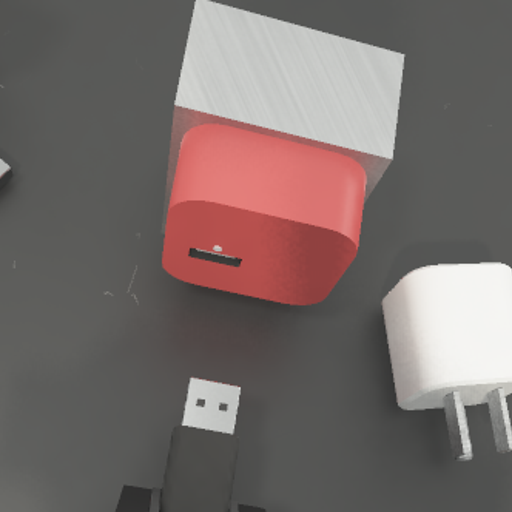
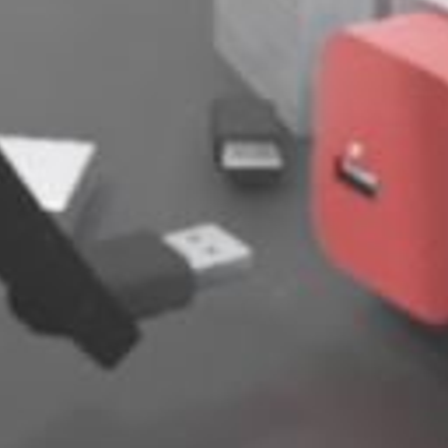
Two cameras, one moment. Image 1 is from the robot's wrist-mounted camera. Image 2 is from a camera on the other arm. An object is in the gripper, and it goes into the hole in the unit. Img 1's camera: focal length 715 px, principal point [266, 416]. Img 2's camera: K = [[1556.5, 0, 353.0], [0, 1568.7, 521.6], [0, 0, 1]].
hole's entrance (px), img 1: [214, 257]
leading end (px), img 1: [214, 383]
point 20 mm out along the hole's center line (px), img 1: [201, 335]
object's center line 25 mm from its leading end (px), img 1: [197, 488]
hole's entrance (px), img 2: [354, 178]
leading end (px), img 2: [231, 249]
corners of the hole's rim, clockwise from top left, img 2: [334, 153], [377, 178], [375, 205], [333, 179]
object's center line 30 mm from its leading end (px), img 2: [71, 293]
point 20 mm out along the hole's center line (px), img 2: [261, 203]
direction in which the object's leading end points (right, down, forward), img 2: [0.80, -0.32, 0.51]
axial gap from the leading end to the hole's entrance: 29.6 mm
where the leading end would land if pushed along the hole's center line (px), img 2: [371, 210]
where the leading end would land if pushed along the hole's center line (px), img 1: [234, 269]
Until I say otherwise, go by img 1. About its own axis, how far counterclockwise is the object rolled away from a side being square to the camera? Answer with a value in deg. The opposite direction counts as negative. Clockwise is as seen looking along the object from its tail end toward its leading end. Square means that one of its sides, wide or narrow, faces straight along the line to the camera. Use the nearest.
-4
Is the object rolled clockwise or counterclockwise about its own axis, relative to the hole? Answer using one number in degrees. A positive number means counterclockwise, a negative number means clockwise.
0
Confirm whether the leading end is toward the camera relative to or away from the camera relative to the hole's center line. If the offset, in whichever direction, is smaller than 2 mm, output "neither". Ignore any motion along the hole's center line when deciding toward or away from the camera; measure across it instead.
away
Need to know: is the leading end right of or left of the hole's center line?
right
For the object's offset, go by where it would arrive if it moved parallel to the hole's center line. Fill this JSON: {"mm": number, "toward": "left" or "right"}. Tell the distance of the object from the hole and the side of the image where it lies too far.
{"mm": 5.0, "toward": "right"}
